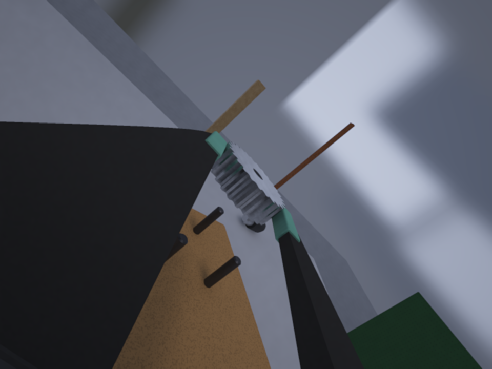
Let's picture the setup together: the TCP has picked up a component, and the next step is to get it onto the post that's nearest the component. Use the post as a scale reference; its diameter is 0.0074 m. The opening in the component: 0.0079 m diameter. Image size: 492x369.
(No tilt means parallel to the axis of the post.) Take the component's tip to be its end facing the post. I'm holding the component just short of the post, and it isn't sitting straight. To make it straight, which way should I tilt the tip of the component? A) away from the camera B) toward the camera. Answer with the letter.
A

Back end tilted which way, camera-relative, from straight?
Away from the camera.

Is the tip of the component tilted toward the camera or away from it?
toward

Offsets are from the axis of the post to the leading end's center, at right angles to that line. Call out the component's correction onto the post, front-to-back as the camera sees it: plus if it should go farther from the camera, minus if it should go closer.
-3 mm

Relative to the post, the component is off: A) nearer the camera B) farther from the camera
B
